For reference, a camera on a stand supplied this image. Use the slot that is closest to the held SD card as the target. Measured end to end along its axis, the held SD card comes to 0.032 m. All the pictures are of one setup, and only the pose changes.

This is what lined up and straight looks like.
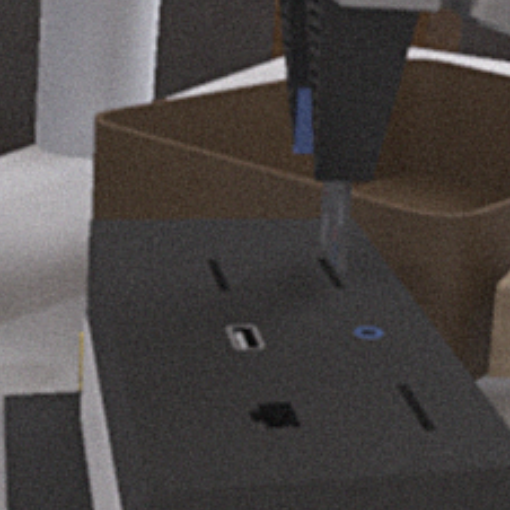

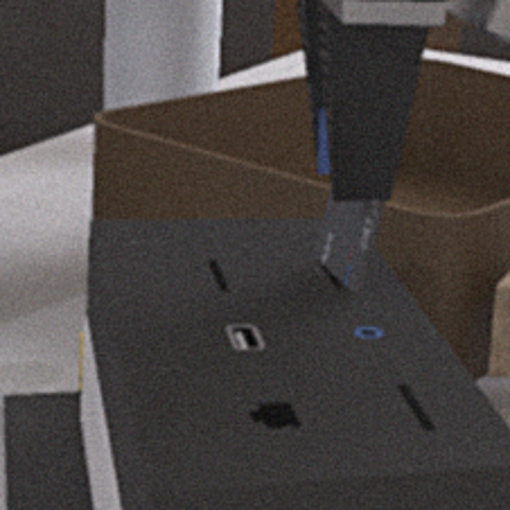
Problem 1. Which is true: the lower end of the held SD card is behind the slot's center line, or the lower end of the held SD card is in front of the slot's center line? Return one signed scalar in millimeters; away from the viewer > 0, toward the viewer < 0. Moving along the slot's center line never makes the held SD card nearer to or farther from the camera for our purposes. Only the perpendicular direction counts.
-5.6

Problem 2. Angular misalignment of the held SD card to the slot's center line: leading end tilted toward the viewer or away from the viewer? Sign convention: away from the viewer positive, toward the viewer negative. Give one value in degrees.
2

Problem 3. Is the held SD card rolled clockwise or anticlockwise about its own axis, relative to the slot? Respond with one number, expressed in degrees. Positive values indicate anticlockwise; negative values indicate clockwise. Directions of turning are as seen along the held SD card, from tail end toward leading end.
15

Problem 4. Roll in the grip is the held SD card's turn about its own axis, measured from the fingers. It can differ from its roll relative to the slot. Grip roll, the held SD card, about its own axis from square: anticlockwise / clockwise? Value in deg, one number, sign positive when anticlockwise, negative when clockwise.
20
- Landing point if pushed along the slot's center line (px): (336, 280)
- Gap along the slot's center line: 1.5 mm

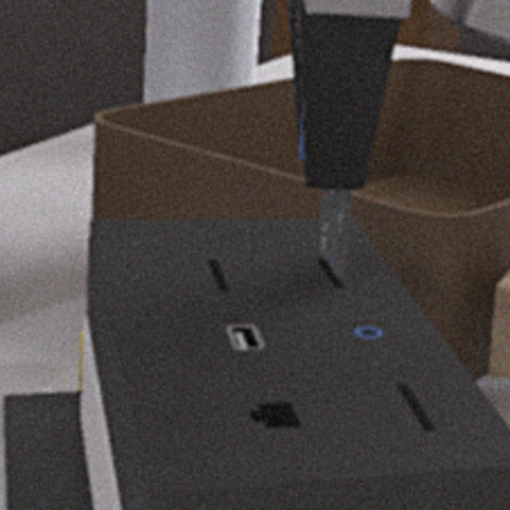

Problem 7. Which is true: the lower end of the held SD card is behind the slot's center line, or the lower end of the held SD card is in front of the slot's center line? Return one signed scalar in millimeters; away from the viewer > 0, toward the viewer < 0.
0.0

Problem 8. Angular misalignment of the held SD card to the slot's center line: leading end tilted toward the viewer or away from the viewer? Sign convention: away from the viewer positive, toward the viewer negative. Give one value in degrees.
-1

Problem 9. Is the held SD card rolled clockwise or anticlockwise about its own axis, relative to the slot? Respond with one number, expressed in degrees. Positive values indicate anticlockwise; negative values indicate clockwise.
0

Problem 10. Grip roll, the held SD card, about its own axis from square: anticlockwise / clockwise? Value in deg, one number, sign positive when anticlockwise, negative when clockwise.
8
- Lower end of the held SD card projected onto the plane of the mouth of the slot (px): (330, 272)
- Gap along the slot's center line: 2.6 mm

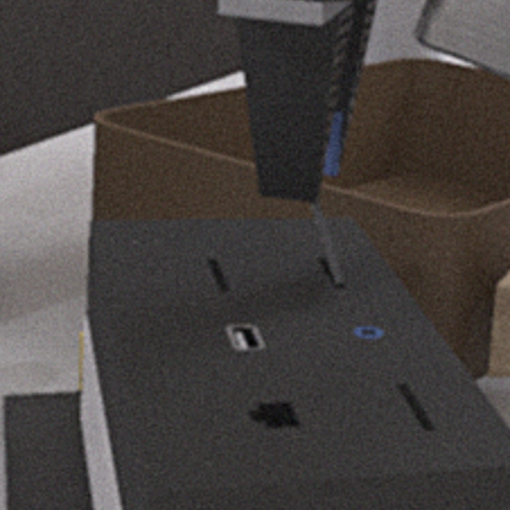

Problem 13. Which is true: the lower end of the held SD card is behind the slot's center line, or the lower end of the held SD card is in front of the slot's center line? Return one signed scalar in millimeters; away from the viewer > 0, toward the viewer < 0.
-7.5

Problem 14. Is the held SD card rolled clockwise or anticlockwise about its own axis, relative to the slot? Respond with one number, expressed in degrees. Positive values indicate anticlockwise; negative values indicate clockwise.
-7

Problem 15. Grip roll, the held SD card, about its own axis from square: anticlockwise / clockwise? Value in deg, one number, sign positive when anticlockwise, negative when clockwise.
16
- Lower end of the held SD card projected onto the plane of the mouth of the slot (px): (334, 282)
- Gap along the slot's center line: 3.0 mm
